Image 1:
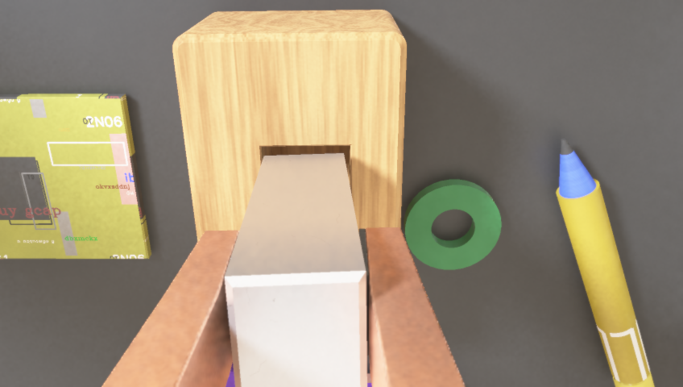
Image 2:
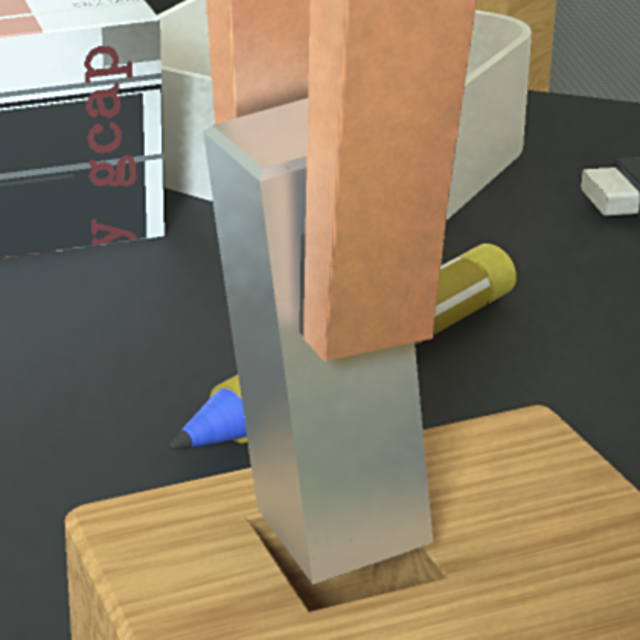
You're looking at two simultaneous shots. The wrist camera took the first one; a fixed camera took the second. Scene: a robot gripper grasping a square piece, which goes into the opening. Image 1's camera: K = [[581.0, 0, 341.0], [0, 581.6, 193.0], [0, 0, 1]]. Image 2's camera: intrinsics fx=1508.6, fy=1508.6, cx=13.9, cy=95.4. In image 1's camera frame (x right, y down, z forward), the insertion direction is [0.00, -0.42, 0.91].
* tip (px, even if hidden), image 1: [305, 190]
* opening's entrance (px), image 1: [307, 187]
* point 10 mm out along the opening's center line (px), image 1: [305, 202]
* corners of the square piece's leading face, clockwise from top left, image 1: [269, 158], [339, 156], [340, 221], [273, 224]
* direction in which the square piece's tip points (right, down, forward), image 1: [-0.04, -0.32, 0.95]
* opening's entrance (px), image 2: [344, 546]
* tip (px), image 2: [343, 531]
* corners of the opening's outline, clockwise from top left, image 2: [248, 517], [376, 488], [447, 576], [309, 610]
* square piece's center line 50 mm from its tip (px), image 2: [311, 266]
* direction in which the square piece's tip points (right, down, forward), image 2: [0.18, 0.92, 0.36]
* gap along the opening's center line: 3.3 mm
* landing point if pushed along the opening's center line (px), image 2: [342, 547]
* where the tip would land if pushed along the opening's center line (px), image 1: [306, 186]
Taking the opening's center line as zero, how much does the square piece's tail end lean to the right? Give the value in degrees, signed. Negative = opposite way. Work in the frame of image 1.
1.6
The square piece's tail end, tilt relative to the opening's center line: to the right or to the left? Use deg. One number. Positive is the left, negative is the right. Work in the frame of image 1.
-1.6
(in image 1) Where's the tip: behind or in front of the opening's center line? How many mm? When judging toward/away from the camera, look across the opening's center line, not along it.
in front, 0.3 mm
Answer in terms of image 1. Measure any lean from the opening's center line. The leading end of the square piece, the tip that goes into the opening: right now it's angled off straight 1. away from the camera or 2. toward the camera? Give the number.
1
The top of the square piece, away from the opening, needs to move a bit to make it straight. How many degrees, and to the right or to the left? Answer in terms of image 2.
6.8° to the right
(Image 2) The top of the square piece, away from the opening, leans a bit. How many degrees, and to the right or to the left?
6.8° to the left
